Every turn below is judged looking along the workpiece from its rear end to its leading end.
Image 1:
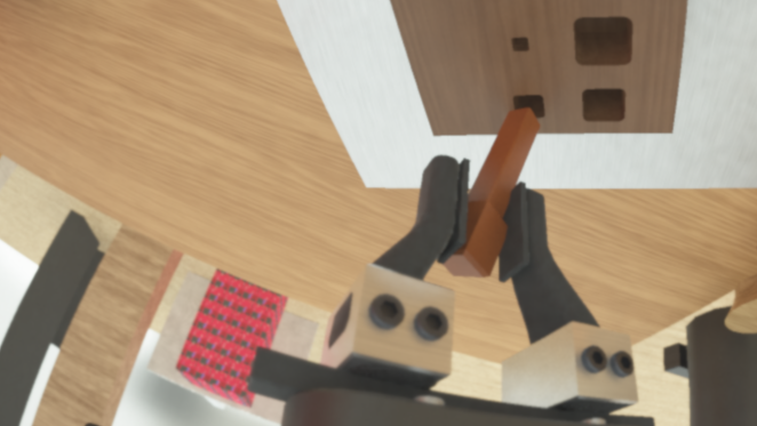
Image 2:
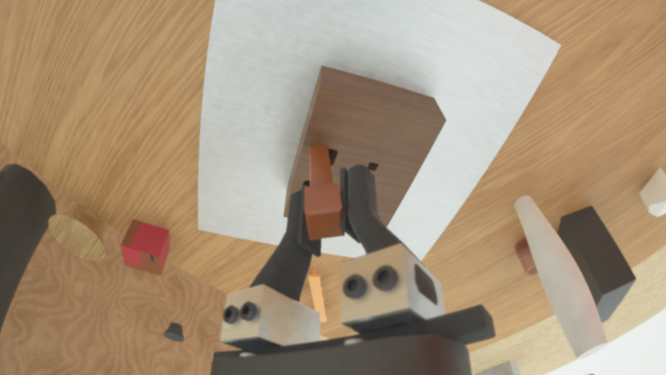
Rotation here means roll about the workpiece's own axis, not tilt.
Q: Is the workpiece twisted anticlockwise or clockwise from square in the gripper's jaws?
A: clockwise
